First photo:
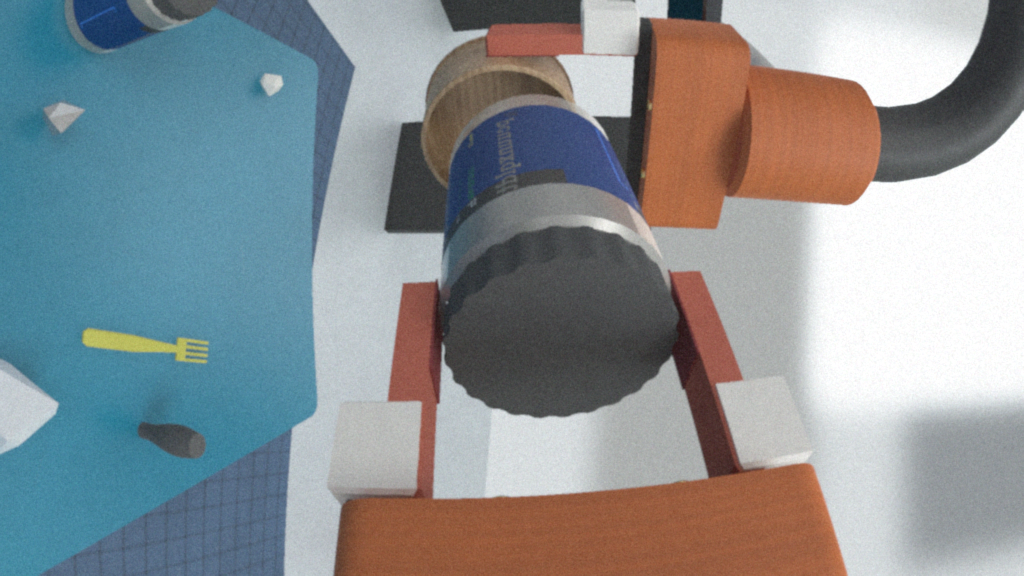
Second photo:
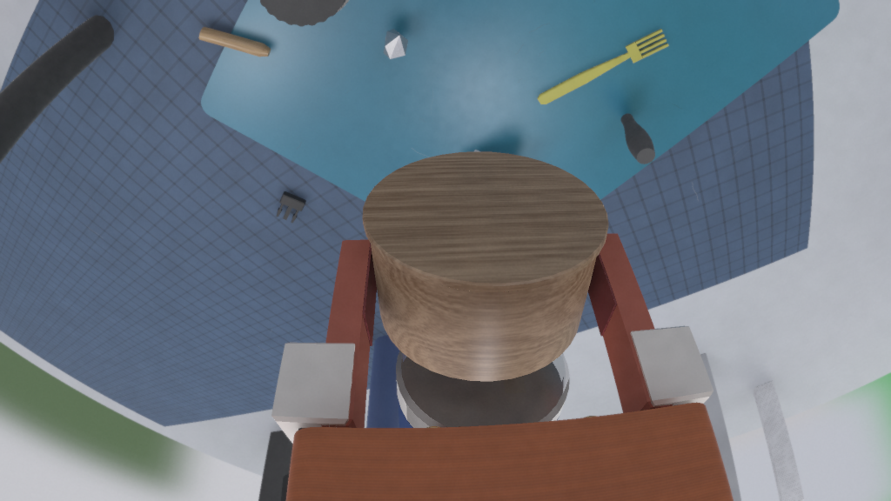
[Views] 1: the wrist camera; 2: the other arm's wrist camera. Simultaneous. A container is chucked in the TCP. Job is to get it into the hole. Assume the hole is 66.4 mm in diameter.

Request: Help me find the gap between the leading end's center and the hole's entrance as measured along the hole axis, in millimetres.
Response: 22.1
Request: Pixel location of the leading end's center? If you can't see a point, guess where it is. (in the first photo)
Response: (531, 168)
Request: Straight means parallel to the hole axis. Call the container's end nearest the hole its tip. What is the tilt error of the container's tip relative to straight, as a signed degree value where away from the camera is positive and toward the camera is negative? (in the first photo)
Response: +3°
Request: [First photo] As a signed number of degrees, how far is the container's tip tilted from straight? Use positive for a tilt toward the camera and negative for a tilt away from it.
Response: -3°
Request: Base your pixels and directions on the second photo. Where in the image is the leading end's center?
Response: (484, 364)
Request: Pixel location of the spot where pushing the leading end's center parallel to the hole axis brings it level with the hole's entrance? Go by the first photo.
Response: (527, 142)
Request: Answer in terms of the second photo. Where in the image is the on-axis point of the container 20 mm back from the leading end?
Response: (479, 395)
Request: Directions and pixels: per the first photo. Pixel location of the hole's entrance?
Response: (502, 141)
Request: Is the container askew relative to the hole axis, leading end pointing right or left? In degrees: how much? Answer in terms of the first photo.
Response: 1° left
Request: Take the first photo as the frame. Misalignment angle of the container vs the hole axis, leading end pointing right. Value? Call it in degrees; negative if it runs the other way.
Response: -1
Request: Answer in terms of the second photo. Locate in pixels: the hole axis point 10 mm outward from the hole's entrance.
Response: (479, 320)
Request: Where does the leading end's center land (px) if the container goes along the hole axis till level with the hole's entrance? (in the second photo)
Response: (488, 323)
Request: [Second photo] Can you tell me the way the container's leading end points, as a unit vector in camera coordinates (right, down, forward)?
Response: [0.03, -0.81, -0.59]
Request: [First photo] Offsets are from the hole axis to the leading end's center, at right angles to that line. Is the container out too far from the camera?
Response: Yes
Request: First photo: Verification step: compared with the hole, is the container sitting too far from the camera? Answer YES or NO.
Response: YES
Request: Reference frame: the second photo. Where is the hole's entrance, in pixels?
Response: (480, 301)
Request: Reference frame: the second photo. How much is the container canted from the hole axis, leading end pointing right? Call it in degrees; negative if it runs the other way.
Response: 3
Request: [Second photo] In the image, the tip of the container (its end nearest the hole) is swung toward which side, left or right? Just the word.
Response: right
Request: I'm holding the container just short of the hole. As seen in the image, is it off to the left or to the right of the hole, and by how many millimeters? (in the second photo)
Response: To the right, 3.0 mm
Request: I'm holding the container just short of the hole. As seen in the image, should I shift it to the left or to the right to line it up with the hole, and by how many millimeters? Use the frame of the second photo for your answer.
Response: To the left, 3.0 mm
